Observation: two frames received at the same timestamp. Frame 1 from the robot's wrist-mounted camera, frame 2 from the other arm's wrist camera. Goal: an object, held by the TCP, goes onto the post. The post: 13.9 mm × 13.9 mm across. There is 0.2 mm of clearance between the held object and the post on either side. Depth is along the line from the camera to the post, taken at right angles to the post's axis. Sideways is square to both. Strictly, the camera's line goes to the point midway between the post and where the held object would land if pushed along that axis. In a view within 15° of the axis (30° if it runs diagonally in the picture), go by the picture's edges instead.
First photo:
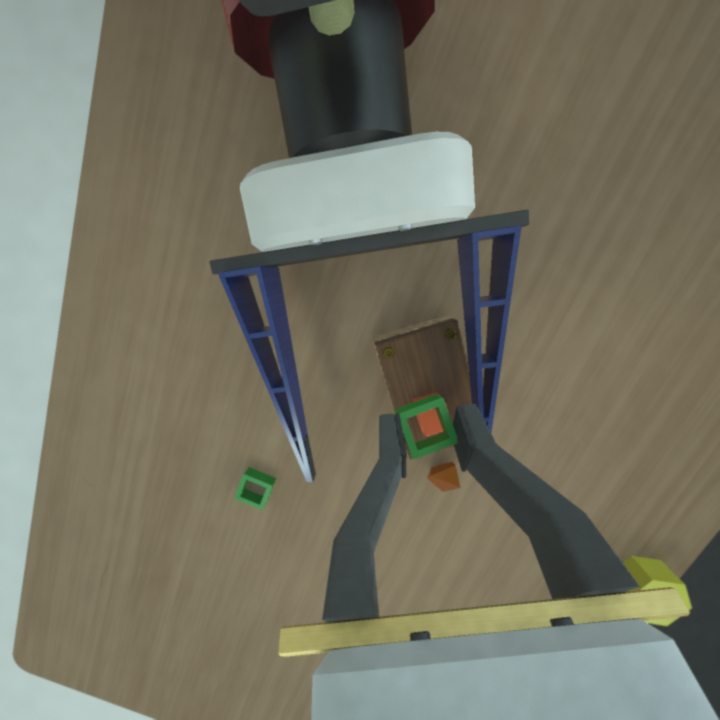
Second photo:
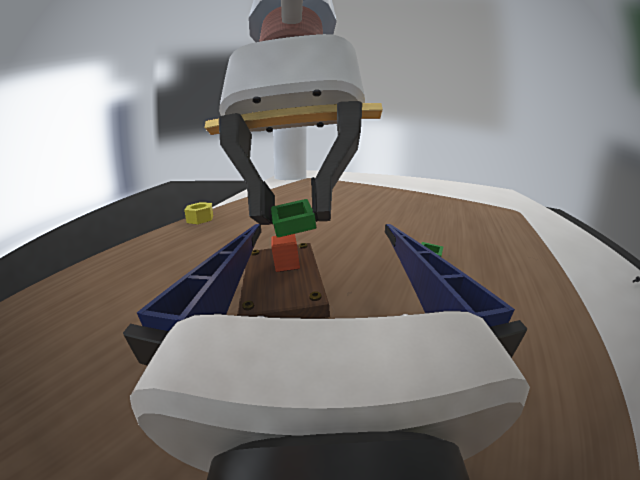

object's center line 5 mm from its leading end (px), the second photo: [292, 215]
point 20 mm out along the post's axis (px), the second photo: [278, 204]
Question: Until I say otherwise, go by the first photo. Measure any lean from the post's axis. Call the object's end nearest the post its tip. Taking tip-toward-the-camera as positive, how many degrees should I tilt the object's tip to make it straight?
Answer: 6.4 degrees
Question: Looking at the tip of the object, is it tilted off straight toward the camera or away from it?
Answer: Away
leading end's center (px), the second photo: [294, 224]
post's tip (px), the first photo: [435, 420]
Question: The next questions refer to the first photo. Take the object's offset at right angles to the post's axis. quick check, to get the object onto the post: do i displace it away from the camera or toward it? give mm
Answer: away from the camera, 7 mm
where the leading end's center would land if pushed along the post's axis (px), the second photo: [296, 241]
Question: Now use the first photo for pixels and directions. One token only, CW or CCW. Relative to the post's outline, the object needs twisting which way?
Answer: CW
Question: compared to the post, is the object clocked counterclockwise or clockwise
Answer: counterclockwise
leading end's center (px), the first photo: [423, 422]
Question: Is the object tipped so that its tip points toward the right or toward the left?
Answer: Its tip points toward the left.
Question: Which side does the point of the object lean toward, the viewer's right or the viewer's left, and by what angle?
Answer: The viewer's left, 5.8°
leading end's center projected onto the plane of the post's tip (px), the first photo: [418, 413]
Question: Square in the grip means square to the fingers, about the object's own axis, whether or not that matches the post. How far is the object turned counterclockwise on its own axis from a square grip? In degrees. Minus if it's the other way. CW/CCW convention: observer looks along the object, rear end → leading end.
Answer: +13.4
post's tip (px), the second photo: [283, 238]
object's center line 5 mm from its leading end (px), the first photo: [426, 426]
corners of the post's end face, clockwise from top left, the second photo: [272, 236], [293, 233], [294, 241], [272, 244]
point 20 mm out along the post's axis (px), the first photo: [448, 441]
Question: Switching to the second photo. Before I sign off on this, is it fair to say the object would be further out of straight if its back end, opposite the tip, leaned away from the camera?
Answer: No
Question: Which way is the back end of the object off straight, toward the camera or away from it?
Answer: Toward the camera, by 7.5°.
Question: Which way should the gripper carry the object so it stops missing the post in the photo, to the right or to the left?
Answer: It should carry it to the left.
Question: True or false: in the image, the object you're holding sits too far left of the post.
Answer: False
